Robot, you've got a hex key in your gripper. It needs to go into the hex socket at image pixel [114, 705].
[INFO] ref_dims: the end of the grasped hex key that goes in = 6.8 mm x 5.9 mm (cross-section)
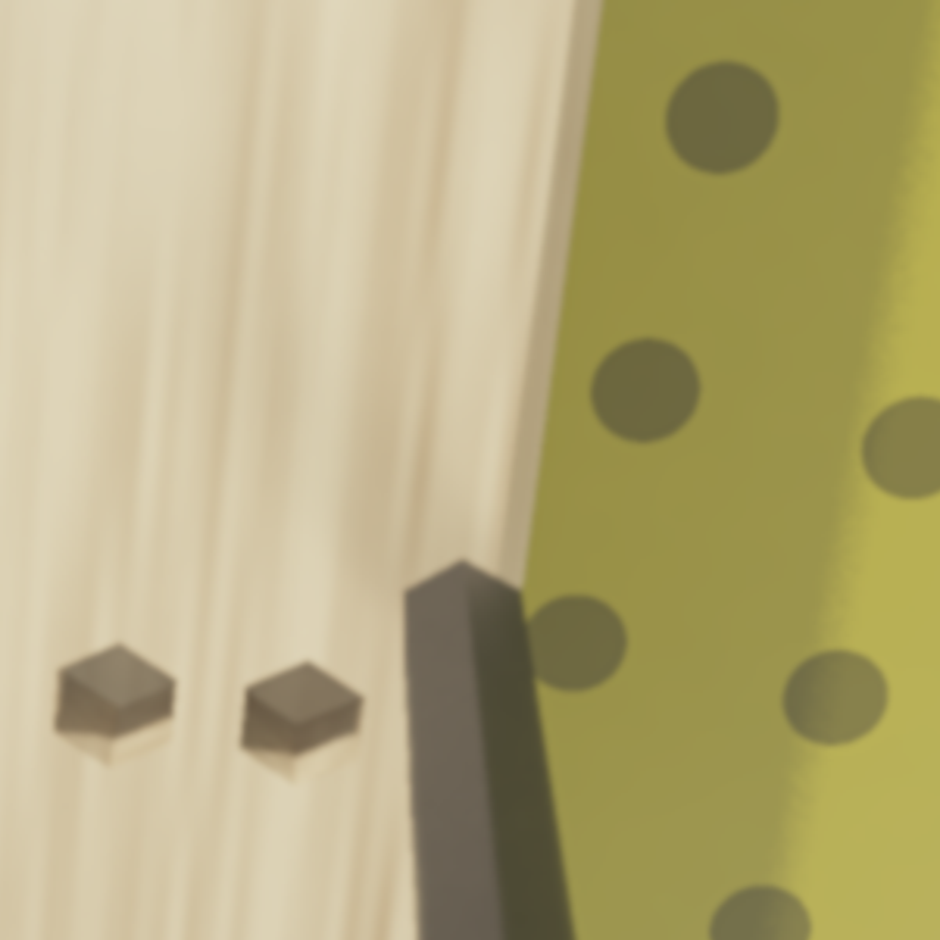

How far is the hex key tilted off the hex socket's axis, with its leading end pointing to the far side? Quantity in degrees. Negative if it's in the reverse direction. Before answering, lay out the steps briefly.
If it were straight, the hex key would be seen about 22° from end-on
It's seen about 19° from end-on
Its tail end leans 22 - 19 = 3° to the near side, so its leading end points to the far side
So: 3
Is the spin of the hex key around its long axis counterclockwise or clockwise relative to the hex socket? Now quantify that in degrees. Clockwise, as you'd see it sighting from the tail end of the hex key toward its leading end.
6° counterclockwise
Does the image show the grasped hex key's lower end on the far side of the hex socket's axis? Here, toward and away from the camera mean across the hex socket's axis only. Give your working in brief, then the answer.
Leading end at [461, 619], hex socket at [114, 705]
Gap along the axis ≈ 1.8 mm
Pushed straight in, it lands at [460, 606]
Its miss has a component of 113.1 px to the near side
Scale that way ≈ 18.19 px/mm
Offset = 113.1 / 18.19 = 6.2 mm
So: no
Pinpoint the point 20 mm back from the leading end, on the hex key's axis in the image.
[476, 770]
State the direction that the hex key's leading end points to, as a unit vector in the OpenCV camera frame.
[0.06, -0.39, 0.92]
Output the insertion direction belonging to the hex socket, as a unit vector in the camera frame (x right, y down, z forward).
[0.06, -0.42, 0.90]
